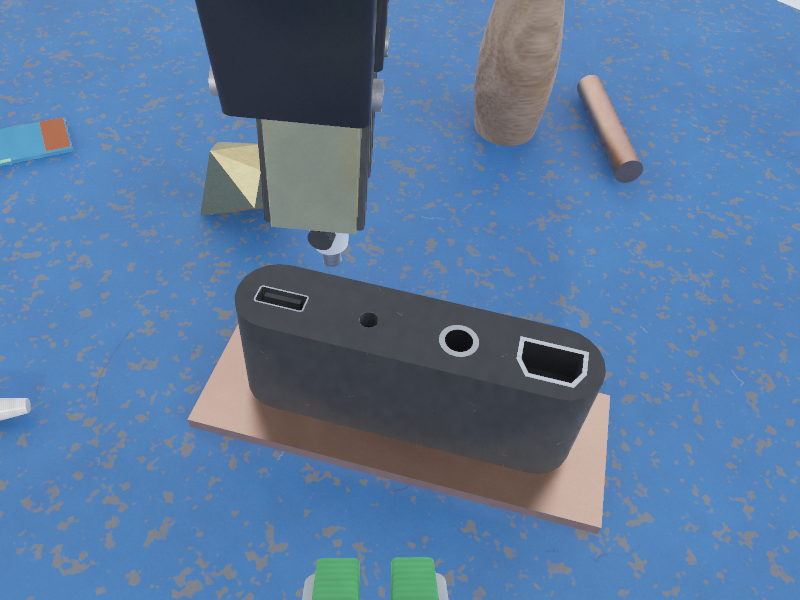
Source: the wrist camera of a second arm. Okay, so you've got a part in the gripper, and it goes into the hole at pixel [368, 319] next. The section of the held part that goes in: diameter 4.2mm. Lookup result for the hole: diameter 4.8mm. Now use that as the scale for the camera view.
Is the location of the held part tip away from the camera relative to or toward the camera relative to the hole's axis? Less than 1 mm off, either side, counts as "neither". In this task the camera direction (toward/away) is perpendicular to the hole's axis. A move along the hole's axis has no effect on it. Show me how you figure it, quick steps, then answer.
Bottom at [332, 260], hole at [368, 319]
Gap along the axis ≈ 19.4 mm
Pushed straight in, it lands at [332, 314]
Its miss has a component of 4.2 px away from the camera
Scale that way ≈ 3.07 px/mm
Offset = 4.2 / 3.07 = 1.4 mm
Answer: Away
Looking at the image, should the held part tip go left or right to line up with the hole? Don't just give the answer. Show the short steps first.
Bottom at [332, 260], hole at [368, 319]
Gap along the axis ≈ 19.4 mm
Pushed straight in, it lands at [332, 314]
Its miss has a component of 36.0 px left
Scale that way ≈ 4.0 px/mm
Offset = 36.0 / 4.0 = 9.0 mm
Answer: Right
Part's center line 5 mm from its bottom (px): [331, 245]
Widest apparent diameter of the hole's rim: 19 px
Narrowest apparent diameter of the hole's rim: 15 px
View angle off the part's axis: 44°
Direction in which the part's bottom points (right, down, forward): [-0.02, 0.65, 0.76]
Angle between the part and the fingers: 4°
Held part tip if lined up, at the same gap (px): [371, 265]
